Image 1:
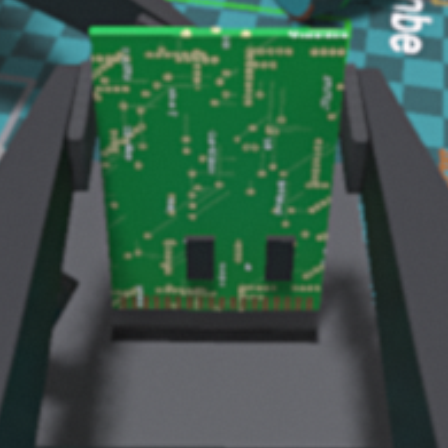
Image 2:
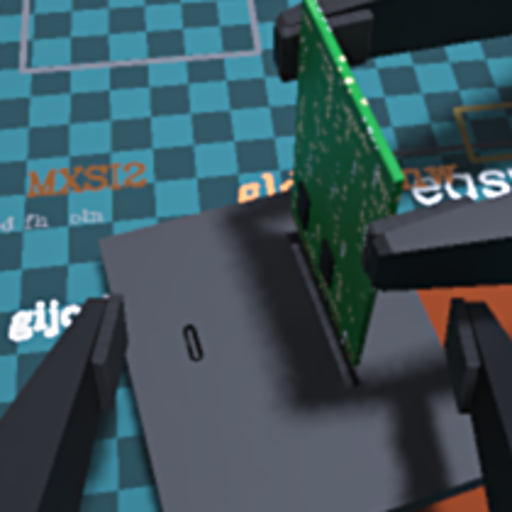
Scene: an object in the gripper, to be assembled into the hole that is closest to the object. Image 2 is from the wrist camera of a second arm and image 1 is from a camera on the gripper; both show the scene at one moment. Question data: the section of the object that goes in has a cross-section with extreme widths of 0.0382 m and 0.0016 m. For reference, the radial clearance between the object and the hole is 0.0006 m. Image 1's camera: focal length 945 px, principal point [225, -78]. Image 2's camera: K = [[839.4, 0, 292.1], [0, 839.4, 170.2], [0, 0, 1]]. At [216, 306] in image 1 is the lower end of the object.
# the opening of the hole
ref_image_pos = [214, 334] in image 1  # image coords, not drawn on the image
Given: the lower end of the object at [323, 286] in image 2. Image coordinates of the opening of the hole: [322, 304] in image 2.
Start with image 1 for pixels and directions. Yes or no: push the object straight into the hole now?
Yes. It's lined up and straight, so push it straight in.
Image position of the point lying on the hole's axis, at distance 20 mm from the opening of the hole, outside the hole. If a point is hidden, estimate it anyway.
[215, 267]
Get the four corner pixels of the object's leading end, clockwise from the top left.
[114, 301], [318, 303], [318, 310], [113, 309]
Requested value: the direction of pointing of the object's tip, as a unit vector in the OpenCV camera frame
[-0.01, 0.84, 0.54]
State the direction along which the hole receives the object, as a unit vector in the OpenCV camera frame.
[-0.01, 0.84, 0.55]
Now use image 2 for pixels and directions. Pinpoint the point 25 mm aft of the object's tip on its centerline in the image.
[331, 224]
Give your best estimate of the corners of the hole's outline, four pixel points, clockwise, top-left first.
[287, 233], [298, 229], [360, 384], [348, 388]
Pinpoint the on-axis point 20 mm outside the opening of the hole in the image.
[328, 259]
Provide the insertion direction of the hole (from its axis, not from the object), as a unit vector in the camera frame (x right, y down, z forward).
[-0.03, 0.58, 0.82]
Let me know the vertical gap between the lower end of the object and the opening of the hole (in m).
0.0085
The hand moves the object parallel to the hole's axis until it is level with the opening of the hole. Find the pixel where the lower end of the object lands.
[320, 303]
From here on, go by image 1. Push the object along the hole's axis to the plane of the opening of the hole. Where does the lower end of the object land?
[215, 333]
